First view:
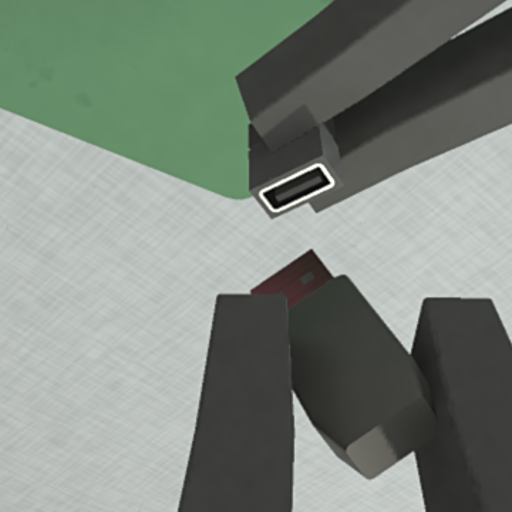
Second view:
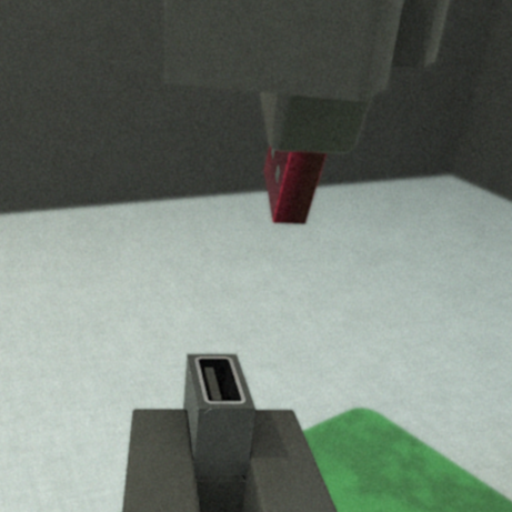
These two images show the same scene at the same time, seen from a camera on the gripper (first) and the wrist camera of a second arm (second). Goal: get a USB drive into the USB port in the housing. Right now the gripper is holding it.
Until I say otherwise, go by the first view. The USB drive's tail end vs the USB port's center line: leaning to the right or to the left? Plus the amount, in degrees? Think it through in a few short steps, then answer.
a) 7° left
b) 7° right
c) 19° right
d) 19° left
Tip at [286, 277]
30 mm back along its center line: [368, 399]
If it were straight, that would be at [296, 438]
The difference has a component of 74.3 px to the right
At about 7.71 px/mm, that's 74.3 / 7.71 = 9.6 mm
Its tail end leans asin(9.6 / 30) = 19° that way, so its tip points to the left
So: c

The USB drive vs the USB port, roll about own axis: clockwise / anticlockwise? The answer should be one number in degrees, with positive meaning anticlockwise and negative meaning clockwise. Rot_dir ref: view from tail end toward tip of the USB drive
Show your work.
Across its tip, its midline runs from [255, 299] to [317, 256]
Matched to the USB port, that would run from [256, 300] to [316, 254]
So it's rolled about 4° clockwise
So: -4

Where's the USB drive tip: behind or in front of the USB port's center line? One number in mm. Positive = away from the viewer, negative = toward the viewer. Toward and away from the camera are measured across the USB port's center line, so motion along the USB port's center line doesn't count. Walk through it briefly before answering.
The first view: tip at [286, 277], USB port at [296, 188]
The second view: tip at [283, 197], USB port at [218, 379]
Let g be the gap along the axis, d the offset away from the first view's camera, and s the offset to the right in the first view
s ≈ -2.9 mm
In the first view it looks 14.0 mm out along the axis: 0.62 g + 0.78 d + 0.01 s = 14.0
In the second view it looks 6.5 mm across the axis (right is positive): -0.97 d - 0.25 s = 6.5
Solving: g = 30.1 mm, d = -6.0 mm
So: -6.0

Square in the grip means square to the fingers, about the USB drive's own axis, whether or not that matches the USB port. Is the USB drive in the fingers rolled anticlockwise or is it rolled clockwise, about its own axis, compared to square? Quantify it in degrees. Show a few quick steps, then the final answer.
Across its tip, its midline runs from [255, 299] to [317, 256]
Square in the fingers, that would run from [250, 283] to [321, 272]
So it's rolled about 31° anticlockwise
So: 31° anticlockwise

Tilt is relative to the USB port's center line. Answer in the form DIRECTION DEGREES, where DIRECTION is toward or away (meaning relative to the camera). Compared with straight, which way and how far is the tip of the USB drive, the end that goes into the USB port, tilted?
away 10

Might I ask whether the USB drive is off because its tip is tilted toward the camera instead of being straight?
No
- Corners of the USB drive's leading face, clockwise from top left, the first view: [248, 290], [311, 247], [323, 265], [261, 307]
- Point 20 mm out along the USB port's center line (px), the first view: [302, 260]
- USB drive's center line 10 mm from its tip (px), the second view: [299, 134]
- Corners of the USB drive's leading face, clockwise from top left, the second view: [263, 170], [294, 171], [306, 226], [272, 224]
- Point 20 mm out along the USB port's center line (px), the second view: [230, 263]
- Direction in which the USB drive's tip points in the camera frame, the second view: [0.00, 0.66, 0.75]
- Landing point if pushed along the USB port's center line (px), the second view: [260, 379]
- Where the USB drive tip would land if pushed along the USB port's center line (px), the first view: [279, 164]

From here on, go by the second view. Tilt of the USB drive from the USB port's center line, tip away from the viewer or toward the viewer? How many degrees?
20° away

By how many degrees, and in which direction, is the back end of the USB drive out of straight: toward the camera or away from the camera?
20°, toward the camera
